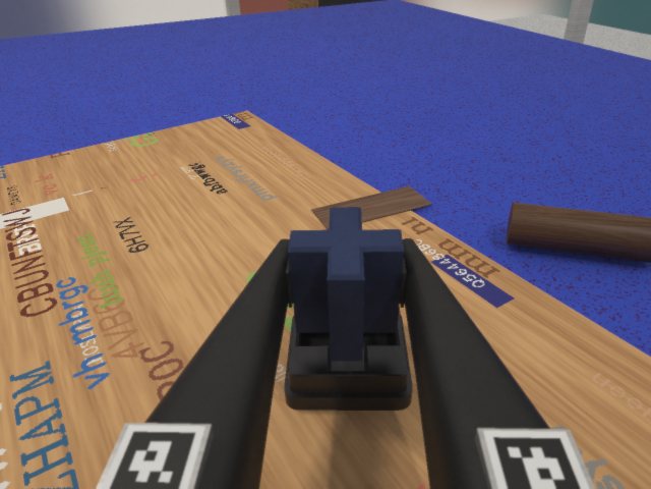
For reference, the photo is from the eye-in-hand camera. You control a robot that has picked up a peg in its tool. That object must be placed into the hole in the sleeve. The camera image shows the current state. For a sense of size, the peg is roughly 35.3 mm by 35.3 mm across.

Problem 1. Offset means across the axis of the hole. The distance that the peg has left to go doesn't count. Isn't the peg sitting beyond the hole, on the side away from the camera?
No
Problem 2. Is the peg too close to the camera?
Yes.
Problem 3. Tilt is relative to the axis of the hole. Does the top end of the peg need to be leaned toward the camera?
No
